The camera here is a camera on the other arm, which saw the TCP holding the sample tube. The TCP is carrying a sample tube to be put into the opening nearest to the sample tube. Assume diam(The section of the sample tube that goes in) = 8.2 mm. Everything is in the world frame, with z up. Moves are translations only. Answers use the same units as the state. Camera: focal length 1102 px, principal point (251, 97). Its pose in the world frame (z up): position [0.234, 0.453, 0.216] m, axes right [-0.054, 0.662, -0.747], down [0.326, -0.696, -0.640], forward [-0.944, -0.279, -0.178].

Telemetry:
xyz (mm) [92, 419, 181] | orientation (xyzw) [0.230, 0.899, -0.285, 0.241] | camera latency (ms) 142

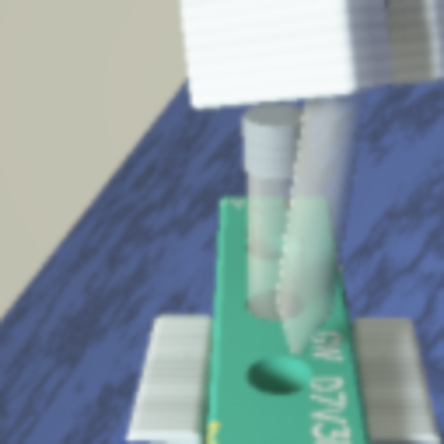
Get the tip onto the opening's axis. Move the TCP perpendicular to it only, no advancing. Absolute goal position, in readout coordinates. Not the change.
[95, 417, 183]
